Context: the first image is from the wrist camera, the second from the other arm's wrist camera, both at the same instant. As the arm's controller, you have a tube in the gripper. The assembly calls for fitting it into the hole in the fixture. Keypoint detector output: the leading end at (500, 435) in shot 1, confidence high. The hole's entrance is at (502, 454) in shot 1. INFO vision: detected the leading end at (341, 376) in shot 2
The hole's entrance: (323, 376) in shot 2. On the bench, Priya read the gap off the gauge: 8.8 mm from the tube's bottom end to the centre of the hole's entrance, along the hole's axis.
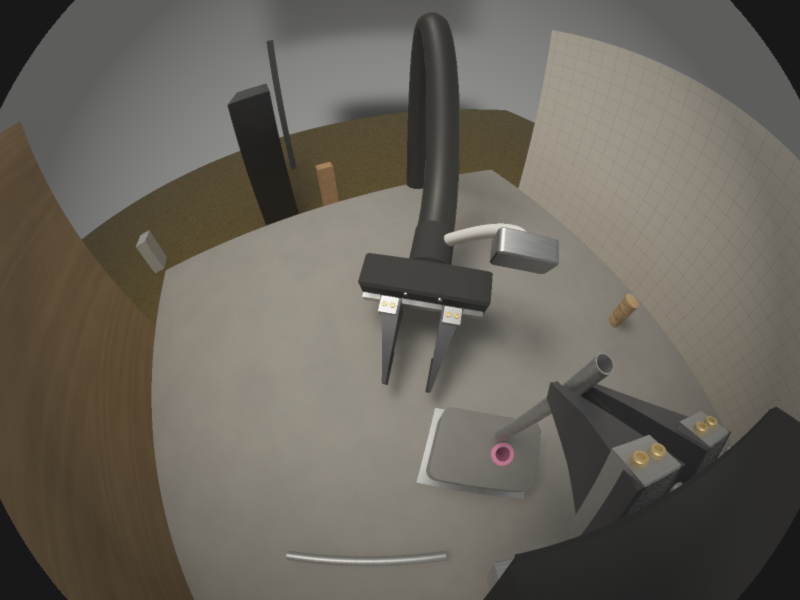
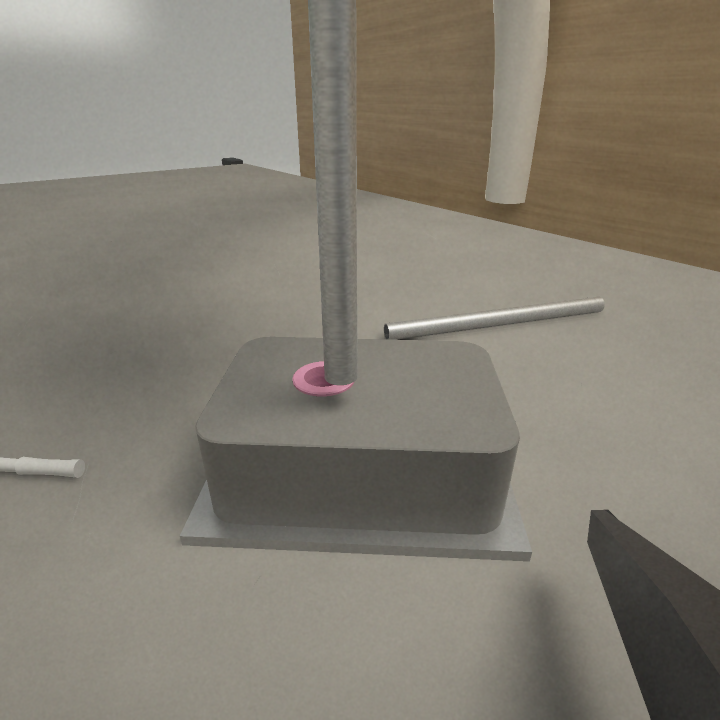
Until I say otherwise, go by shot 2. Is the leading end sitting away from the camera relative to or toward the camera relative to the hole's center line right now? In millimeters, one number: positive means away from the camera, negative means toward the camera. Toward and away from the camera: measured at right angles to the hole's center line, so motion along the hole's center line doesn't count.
-15.0
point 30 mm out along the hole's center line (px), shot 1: (515, 449)
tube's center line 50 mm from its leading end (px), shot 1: (523, 422)
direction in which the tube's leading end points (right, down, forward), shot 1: [0.00, 0.60, 0.80]
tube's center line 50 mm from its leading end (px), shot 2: (337, 209)
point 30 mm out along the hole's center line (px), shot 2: (320, 294)
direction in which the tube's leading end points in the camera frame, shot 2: [0.00, 0.87, 0.49]
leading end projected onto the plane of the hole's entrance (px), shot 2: (341, 400)
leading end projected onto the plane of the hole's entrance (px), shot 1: (497, 437)
